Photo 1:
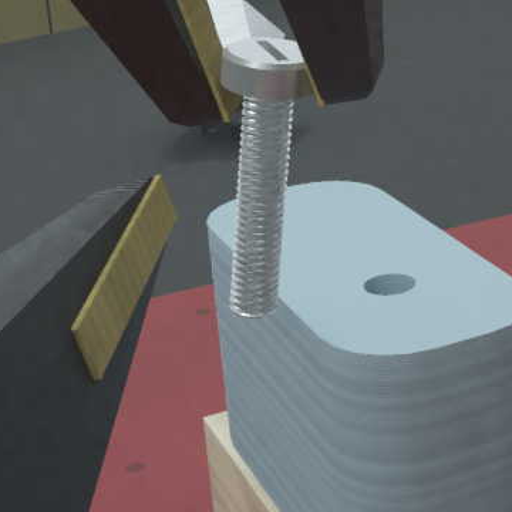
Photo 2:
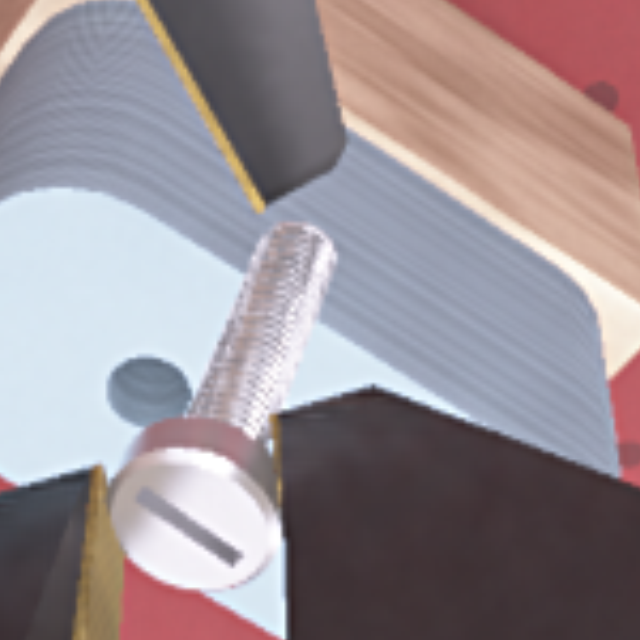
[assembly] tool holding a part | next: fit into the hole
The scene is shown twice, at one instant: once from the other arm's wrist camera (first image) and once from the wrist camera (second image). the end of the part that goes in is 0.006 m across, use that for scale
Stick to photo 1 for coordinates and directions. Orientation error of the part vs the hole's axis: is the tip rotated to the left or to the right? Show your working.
Tip at [253, 307]
30 mm back along its center line: [270, 77]
If it were straight, that would be at [229, 73]
The difference has a component of 40.8 px to the right
At about 8.62 px/mm, that's 40.8 / 8.62 = 4.7 mm
Its back end leans asin(4.7 / 30) = 9° that way, so its tip points to the left
Final answer: Left
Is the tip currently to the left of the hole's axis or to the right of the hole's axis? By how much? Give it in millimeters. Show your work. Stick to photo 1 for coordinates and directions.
Tip at [253, 307], hole at [389, 284]
Gap along the axis ≈ 0.6 mm
Pushed straight in, it lands at [253, 312]
Its miss has a component of 138.0 px to the left
Scale that way ≈ 8.0 px/mm
Offset = 138.0 / 8.0 = 17.2 mm
Final answer: 17.2 mm left
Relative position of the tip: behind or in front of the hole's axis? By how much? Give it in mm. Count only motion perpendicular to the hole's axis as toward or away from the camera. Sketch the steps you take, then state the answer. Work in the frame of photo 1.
Photo 1: tip at [253, 307], hole at [389, 284]
Photo 2: tip at [298, 252], hole at [148, 392]
Let g be the gap along the axis, d the offset away from photo 1's camera, and s the offset to the right in photo 1
s ≈ -17.2 mm
In photo 1 it looks -1.5 mm out along the axis: 0.92 g + 0.4 d + 0.02 s = -1.5
In photo 2 it looks 9.2 mm across the axis (right is positive): 0.71 d - 0.71 s = 9.2
Solving: g = 0.6 mm, d = -4.2 mm
Final answer: 4.2 mm in front
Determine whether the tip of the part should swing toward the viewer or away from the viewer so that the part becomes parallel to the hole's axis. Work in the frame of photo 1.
Toward
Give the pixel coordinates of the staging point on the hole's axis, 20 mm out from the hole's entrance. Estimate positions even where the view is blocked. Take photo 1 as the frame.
[378, 135]
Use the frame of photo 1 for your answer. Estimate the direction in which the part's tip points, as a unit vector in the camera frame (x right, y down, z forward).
[-0.11, 0.95, 0.29]
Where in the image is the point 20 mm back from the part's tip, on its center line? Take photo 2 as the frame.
[237, 406]
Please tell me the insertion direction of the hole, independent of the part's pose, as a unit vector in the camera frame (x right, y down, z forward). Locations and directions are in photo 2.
[0.08, -0.55, 0.83]
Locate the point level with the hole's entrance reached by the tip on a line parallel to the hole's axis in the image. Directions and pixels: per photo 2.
[298, 248]
